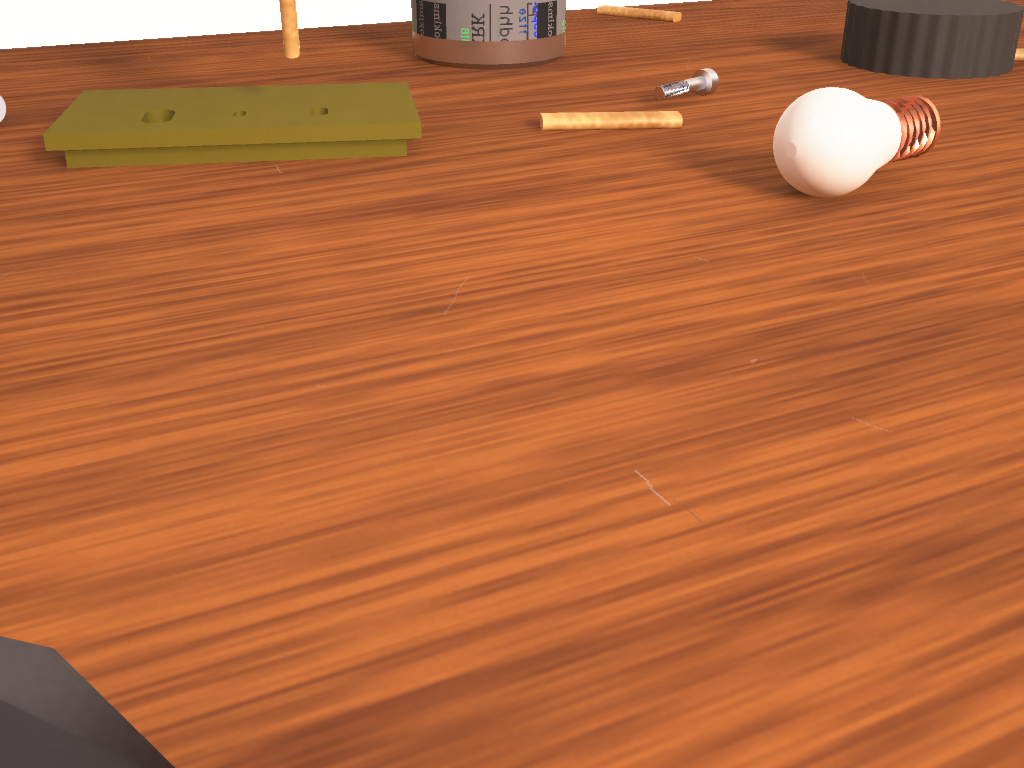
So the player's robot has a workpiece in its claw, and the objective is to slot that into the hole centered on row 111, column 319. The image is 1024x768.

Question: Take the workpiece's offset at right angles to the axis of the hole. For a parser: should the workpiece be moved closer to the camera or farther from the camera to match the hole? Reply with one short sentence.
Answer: It should be moved closer to the camera.

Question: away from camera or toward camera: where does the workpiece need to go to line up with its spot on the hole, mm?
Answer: toward camera, 5.3 mm

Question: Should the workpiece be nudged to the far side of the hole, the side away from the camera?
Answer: No

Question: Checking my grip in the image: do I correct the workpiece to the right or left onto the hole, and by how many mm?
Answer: Right, 5.5 mm

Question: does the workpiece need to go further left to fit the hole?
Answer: no

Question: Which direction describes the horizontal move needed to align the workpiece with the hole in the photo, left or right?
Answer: Right

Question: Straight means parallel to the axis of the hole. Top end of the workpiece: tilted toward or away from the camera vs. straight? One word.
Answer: toward
